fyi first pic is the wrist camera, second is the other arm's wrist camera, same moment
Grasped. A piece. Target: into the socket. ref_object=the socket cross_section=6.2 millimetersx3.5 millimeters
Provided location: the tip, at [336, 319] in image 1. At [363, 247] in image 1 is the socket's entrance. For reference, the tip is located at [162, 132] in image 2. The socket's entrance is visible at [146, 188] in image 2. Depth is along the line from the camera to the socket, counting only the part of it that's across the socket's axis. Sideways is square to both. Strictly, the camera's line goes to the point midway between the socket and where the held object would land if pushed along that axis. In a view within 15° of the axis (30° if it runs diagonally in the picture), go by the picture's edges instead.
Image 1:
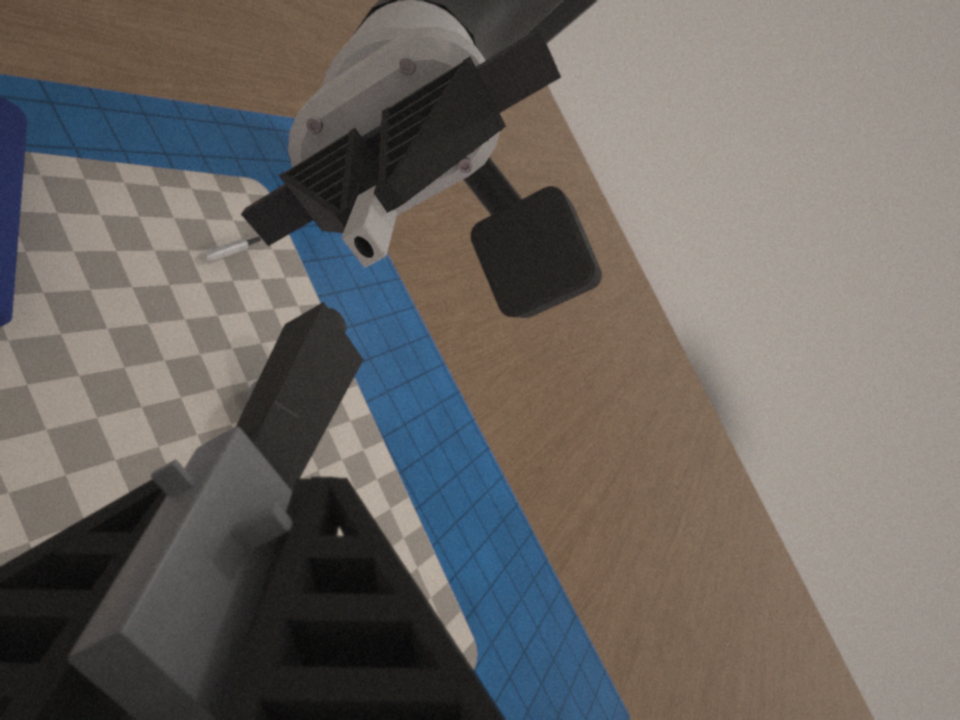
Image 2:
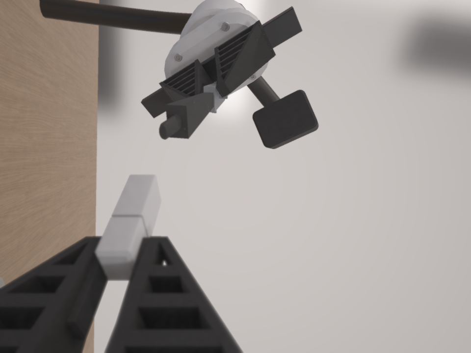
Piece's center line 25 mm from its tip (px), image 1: [311, 368]
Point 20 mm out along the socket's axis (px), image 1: [349, 293]
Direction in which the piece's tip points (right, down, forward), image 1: [-0.06, -0.38, 0.92]
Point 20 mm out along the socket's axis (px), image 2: [161, 146]
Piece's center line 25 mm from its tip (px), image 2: [187, 114]
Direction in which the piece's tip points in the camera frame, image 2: [-0.19, 0.43, -0.88]
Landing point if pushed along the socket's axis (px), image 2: [141, 188]
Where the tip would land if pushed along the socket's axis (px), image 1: [359, 249]

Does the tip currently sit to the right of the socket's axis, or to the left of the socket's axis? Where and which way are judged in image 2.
Left

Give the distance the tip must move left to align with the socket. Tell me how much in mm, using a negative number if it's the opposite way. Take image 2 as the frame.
-1.1

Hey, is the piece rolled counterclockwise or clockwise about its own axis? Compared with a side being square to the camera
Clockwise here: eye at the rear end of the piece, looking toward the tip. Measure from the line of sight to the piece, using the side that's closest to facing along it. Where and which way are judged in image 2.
Counterclockwise

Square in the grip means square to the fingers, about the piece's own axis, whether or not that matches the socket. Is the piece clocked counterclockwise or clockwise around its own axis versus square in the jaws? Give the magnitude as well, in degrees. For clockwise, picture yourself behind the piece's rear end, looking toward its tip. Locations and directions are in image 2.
29.9° counterclockwise

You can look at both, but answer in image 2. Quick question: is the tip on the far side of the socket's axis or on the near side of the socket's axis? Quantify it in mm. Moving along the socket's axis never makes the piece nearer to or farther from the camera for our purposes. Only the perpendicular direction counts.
0.5 mm to the far side

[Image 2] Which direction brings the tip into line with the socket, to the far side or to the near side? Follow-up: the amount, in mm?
0.5 mm to the near side

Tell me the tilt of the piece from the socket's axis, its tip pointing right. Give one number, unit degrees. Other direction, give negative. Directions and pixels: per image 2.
-15.5

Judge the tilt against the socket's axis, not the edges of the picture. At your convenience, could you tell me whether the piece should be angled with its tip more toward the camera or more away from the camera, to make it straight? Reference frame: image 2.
Away

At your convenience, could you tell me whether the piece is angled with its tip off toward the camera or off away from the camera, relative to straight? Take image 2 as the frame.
Toward

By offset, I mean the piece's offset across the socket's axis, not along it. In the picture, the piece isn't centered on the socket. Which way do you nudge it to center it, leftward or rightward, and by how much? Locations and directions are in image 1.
Rightward, 0.8 mm

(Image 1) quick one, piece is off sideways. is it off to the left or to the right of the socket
to the left
